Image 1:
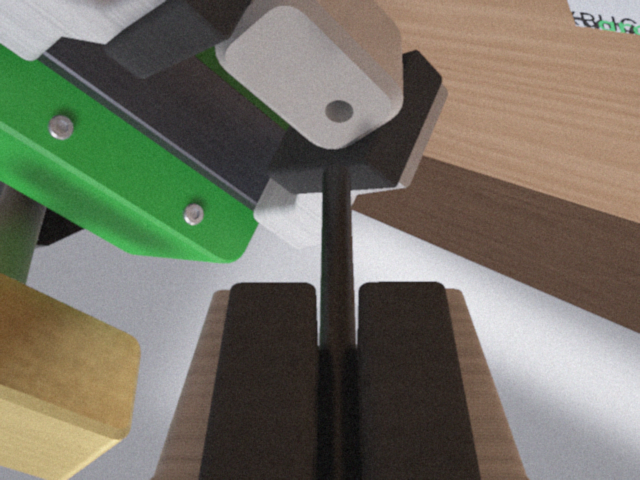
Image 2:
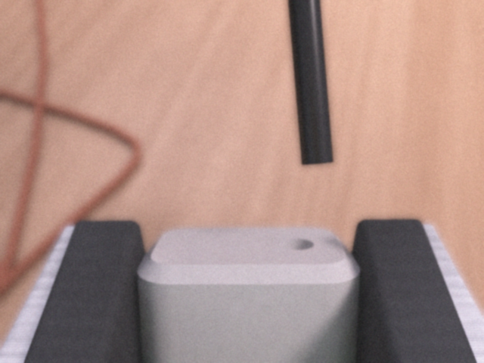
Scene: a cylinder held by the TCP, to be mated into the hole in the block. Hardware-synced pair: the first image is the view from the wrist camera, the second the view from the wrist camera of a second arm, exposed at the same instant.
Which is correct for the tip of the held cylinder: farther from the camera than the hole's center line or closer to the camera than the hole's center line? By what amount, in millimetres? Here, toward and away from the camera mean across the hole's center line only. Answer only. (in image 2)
Closer, 2 mm

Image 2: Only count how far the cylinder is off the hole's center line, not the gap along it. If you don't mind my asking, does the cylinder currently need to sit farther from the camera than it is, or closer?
farther

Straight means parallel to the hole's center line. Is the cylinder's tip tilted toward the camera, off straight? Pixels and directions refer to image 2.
Yes.

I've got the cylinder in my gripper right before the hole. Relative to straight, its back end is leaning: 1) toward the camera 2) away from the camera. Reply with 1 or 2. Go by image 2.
2

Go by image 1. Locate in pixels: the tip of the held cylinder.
[336, 176]

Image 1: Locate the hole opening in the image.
[339, 111]

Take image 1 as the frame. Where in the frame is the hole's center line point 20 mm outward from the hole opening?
[332, 205]

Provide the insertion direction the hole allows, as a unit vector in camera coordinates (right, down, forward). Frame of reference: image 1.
[0.06, -0.77, 0.63]

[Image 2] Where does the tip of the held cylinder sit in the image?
[317, 164]

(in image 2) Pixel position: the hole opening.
[297, 244]

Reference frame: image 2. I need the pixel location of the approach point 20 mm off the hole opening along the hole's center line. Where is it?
[299, 94]

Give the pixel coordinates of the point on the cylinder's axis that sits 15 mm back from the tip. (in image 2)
[307, 44]

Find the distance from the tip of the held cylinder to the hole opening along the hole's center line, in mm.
11 mm

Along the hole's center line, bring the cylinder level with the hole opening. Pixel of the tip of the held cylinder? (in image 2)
[315, 248]

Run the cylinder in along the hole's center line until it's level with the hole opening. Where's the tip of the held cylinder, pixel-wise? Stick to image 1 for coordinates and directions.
[339, 125]

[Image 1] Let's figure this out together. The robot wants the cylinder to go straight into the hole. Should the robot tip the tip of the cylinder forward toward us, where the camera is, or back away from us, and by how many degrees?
Forward toward us, 9.5 degrees.

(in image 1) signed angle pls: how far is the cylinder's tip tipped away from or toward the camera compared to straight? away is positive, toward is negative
+9.5°
